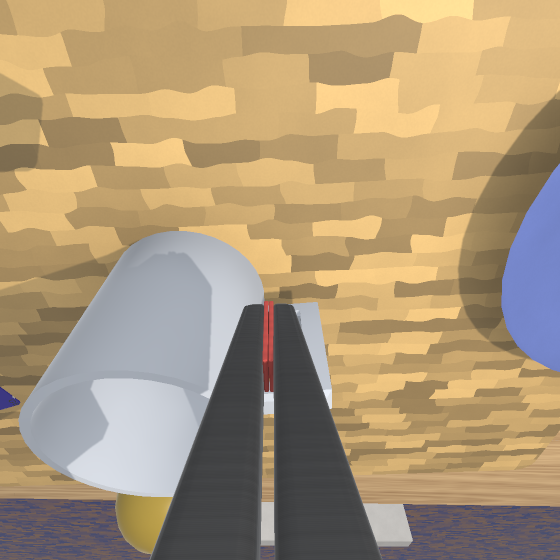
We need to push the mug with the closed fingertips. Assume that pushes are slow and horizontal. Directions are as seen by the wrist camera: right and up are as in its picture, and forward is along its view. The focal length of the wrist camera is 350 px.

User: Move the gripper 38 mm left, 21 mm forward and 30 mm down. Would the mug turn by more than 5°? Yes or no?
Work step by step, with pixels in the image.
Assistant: The push goes from (269, 316) to (157, 398).
In the image, it goes mostly left.
The center of mass is at (188, 343). Projected to the push's height, it's at (165, 430).
The push's line passes above the center of mass.
Pushing left, above the center of mass, turns it counterclockwise.
Answer: Yes

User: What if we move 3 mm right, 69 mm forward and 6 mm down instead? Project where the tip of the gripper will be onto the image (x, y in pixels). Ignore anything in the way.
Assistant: (279, 314)

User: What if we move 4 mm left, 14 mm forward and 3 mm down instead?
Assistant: (257, 322)

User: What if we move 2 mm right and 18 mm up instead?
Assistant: (277, 252)
